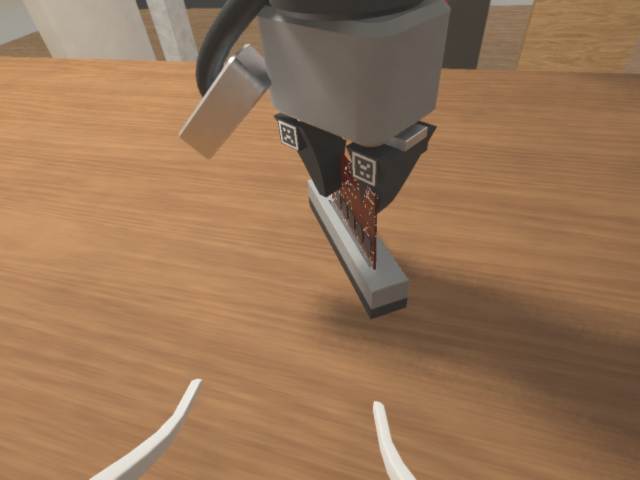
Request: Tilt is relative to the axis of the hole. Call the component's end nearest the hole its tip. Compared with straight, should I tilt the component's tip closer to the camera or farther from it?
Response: Farther from the camera.
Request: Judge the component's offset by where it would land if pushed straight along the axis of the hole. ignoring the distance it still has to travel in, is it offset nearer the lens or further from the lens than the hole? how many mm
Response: nearer the lens, 11.3 mm
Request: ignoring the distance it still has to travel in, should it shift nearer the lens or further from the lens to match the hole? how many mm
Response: further from the lens, 11.3 mm
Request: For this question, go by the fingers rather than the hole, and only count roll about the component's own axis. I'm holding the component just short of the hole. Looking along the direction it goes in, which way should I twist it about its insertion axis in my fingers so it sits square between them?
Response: Counterclockwise
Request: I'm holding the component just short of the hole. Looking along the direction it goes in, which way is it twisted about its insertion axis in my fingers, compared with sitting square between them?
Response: Clockwise
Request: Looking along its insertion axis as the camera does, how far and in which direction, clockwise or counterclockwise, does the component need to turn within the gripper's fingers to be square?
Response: It needs to turn 28° counterclockwise in the fingers.
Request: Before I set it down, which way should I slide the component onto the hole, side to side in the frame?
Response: Left
